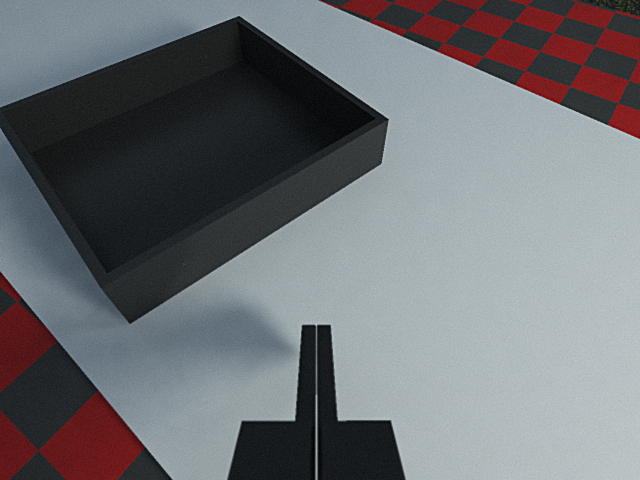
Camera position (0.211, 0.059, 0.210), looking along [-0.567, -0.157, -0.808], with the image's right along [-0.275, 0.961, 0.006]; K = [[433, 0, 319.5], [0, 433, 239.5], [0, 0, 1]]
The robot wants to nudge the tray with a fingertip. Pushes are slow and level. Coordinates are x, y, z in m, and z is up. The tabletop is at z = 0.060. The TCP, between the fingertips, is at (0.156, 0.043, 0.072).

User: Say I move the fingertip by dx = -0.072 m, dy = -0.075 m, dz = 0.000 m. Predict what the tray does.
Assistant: It slides along with almost no turn.

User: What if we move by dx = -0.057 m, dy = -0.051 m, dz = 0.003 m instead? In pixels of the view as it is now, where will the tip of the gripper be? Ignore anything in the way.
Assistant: (237, 186)

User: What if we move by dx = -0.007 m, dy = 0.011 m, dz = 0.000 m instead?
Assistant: (353, 335)

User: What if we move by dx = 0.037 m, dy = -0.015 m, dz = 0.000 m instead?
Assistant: (231, 445)
